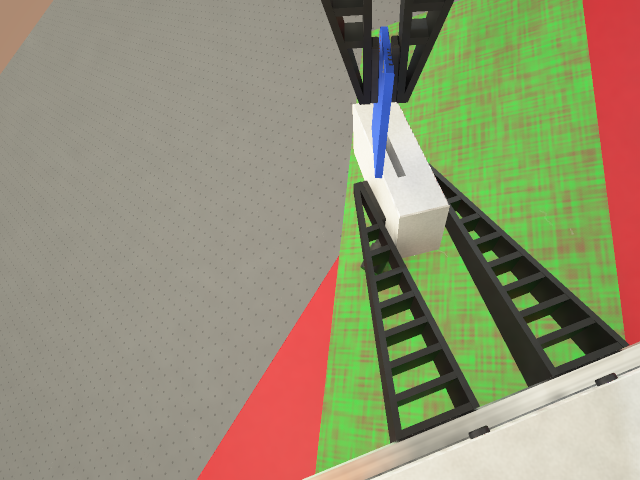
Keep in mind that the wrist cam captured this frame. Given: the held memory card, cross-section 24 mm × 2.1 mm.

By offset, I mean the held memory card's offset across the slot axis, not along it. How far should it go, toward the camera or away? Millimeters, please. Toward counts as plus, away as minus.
-11 mm

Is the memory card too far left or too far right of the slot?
left

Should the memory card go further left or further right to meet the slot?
right

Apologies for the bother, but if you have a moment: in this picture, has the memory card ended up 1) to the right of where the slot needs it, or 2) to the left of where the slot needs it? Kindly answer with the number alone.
2

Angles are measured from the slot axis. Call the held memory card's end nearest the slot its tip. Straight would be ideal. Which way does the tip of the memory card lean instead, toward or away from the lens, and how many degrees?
Toward the lens, 7.8°

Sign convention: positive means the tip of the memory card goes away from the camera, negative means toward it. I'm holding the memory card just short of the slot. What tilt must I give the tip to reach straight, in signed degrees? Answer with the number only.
7.8

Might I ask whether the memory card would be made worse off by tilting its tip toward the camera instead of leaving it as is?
Yes

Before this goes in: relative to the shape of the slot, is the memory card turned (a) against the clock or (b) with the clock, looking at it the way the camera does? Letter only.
b

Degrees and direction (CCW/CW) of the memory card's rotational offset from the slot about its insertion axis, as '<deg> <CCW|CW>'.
14.7 CW

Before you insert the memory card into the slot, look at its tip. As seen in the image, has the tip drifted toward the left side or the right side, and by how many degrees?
The left side, 3.1 degrees
